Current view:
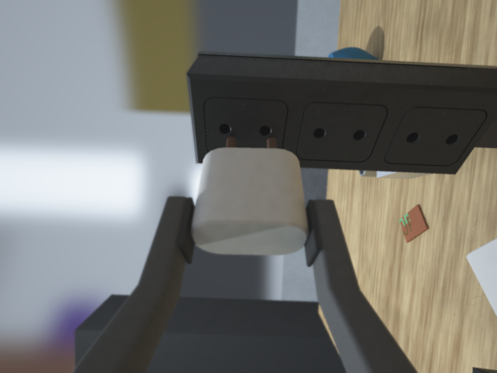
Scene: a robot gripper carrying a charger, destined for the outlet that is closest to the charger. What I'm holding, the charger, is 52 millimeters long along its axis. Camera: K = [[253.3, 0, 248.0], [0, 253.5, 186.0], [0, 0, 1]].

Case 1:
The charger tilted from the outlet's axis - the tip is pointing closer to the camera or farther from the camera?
closer
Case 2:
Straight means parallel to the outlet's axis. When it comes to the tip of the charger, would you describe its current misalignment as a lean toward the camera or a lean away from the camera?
Toward
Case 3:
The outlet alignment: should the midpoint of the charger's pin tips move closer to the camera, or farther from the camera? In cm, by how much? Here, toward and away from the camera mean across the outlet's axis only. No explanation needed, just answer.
closer, 0.39 cm
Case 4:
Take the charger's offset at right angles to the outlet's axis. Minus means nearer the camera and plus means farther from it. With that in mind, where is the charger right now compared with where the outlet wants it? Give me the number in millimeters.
+3.9 mm
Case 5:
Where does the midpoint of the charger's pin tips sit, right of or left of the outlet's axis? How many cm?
right, 0.32 cm
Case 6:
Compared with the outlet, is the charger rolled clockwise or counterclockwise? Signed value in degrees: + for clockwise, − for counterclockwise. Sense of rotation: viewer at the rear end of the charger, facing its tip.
-2
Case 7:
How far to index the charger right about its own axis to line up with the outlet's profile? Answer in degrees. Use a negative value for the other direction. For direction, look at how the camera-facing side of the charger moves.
+2
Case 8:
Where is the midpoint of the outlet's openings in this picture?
(245, 130)
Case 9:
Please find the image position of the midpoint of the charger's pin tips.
(251, 139)
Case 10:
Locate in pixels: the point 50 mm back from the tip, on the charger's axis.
(249, 235)
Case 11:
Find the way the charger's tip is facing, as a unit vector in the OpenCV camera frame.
[0.02, -0.79, 0.61]
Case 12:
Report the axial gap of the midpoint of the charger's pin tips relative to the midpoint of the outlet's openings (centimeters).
0.18 cm
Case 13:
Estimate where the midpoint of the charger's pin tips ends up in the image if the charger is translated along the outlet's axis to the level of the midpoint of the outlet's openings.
(251, 137)
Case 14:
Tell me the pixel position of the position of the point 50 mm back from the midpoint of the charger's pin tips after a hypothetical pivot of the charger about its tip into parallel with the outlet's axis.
(250, 216)
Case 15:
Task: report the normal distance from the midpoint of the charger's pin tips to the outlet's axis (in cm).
0.50 cm
